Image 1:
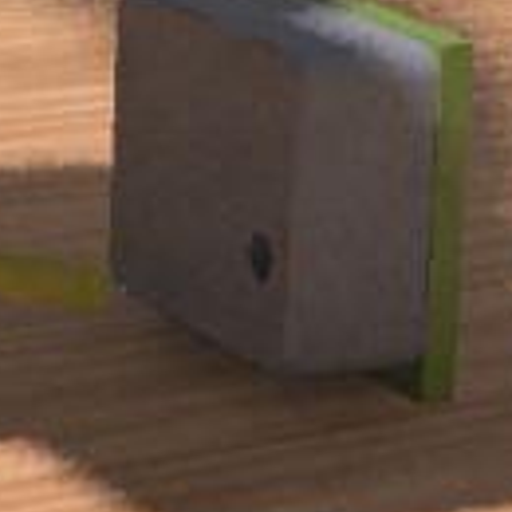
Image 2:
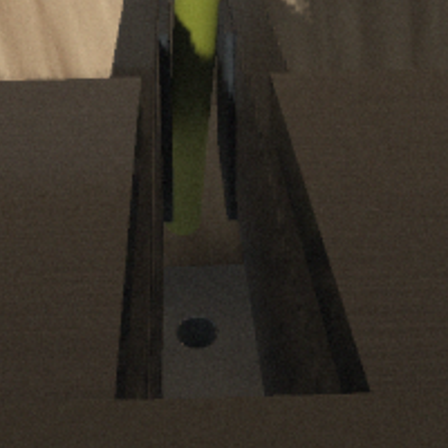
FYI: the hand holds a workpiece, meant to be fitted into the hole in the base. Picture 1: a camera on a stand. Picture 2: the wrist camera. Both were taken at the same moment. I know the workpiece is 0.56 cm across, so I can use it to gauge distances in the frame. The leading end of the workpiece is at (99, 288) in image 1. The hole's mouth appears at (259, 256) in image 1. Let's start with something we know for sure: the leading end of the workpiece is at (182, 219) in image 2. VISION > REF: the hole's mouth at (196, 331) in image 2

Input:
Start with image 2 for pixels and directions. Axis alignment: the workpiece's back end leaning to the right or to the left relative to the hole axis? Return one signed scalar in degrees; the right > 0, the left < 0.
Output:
+3
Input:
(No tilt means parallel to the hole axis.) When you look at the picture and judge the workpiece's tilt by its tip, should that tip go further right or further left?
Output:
The tip should go further right.
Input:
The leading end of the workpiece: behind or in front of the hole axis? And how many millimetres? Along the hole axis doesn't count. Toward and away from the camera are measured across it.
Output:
behind, 2 mm
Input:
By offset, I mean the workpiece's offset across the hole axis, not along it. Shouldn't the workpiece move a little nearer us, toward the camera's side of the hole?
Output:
Yes
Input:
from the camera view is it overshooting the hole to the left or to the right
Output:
to the left
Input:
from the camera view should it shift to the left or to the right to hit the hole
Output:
to the right
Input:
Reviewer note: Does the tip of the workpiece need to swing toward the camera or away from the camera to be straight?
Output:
The tip needs to swing 13° toward the camera.
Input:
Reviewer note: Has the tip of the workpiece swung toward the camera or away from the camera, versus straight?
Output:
The tip has swung 13° away from the camera.
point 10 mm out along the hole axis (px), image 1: (193, 263)
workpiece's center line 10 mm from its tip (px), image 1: (30, 277)
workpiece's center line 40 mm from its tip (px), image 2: (194, 50)
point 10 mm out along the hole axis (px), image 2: (196, 291)
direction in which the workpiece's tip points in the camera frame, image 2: [-0.03, 0.61, 0.79]
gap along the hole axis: 25 mm
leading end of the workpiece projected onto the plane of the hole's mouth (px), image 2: (185, 324)
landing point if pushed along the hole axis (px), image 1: (265, 272)
